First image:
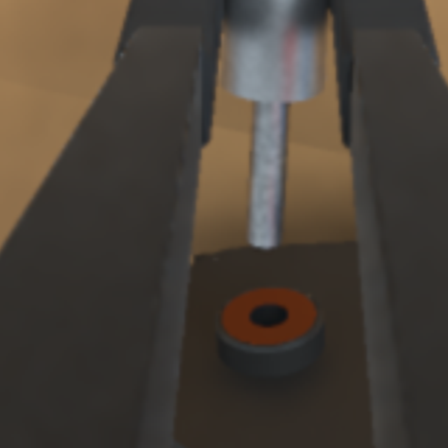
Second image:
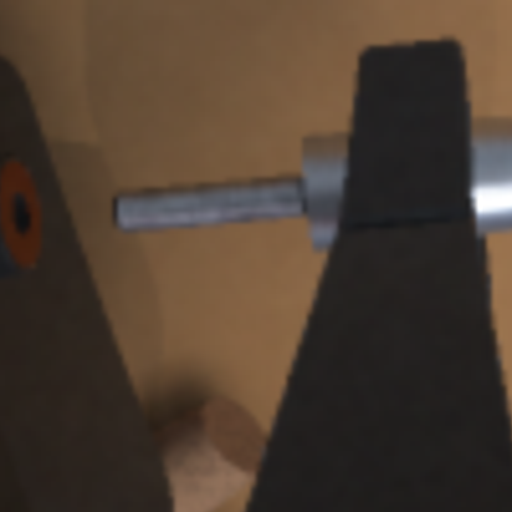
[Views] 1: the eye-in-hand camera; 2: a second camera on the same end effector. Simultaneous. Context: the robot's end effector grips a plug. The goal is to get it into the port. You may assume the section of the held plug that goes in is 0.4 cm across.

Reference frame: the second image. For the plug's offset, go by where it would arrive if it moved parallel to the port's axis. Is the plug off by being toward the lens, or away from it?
Toward the lens, 2 mm.

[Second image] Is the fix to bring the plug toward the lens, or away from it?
Away from the lens, 2 mm.

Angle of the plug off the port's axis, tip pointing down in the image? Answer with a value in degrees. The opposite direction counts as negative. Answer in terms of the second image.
-2.7

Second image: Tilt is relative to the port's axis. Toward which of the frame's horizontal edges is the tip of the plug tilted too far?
Toward the top edge

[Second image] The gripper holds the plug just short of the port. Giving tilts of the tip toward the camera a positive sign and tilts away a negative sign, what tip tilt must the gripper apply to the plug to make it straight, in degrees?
-7.9°

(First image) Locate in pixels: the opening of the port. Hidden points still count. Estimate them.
(269, 315)

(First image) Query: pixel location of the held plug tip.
(264, 243)

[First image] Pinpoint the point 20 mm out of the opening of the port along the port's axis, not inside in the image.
(257, 152)

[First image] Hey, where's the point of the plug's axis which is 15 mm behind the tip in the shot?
(271, 110)

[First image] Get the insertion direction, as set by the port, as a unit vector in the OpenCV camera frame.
[0.06, 0.96, 0.29]

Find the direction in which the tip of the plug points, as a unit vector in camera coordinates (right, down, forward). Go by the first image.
[-0.05, 0.98, 0.19]

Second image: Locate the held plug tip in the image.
(115, 212)

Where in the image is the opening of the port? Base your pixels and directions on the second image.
(20, 213)

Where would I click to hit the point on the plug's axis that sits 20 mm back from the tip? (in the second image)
(330, 192)

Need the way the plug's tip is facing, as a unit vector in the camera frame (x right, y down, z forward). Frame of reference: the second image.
[-0.99, 0.10, -0.05]

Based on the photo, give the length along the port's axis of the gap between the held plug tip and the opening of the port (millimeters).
10

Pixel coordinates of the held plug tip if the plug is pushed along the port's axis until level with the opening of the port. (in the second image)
(15, 224)

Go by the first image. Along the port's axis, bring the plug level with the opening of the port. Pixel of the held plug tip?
(269, 326)
